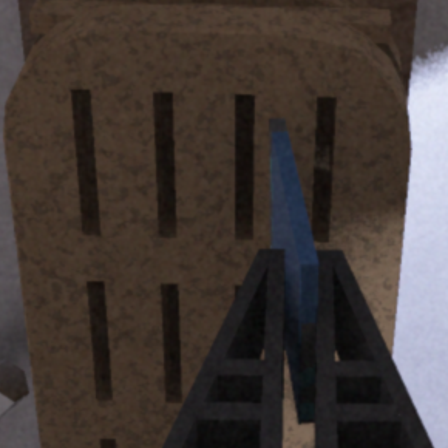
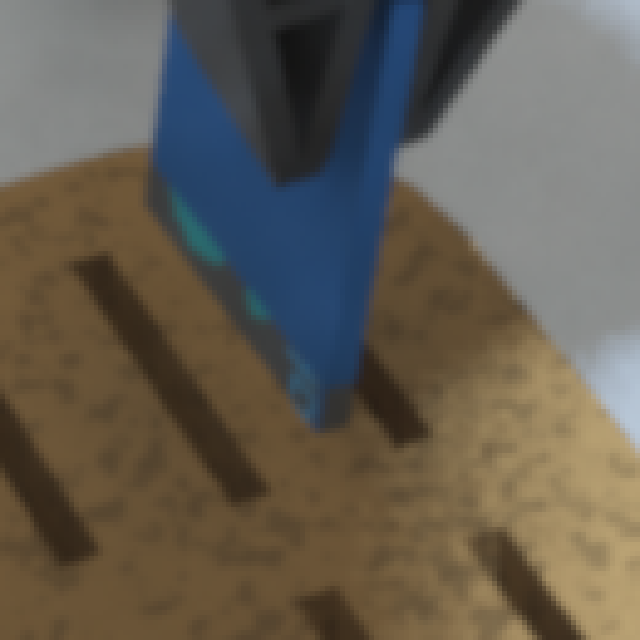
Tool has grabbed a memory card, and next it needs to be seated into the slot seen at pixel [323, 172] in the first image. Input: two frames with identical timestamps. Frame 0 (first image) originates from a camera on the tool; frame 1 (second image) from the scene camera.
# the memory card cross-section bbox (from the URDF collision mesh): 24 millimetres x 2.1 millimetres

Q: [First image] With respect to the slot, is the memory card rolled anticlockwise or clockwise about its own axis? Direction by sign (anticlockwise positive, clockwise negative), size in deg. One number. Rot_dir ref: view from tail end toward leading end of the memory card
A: 1
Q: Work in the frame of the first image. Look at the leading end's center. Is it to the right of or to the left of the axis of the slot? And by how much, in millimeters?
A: 6.5 mm left
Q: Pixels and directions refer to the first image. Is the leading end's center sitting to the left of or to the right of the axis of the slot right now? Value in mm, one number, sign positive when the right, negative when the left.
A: -6.5
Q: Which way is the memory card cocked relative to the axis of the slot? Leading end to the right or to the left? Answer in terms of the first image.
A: left
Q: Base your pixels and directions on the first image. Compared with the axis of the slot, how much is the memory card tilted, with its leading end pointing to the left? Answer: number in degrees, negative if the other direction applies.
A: 8
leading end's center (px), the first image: (276, 191)
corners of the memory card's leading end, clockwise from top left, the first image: (268, 117), (284, 116), (284, 260), (270, 261)
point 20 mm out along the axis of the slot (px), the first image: (325, 259)
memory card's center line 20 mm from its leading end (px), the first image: (295, 282)
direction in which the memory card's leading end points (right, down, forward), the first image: [-0.13, -0.49, 0.86]
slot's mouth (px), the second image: (327, 321)
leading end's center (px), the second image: (241, 314)
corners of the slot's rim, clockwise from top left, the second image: (225, 213), (262, 202), (435, 435), (396, 449)
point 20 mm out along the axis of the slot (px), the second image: (332, 79)
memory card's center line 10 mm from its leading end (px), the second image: (261, 187)
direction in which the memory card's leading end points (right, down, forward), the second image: [-0.17, 0.82, 0.55]
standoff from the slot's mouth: 3.9 mm
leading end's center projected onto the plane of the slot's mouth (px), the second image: (241, 360)
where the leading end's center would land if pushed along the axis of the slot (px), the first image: (277, 176)
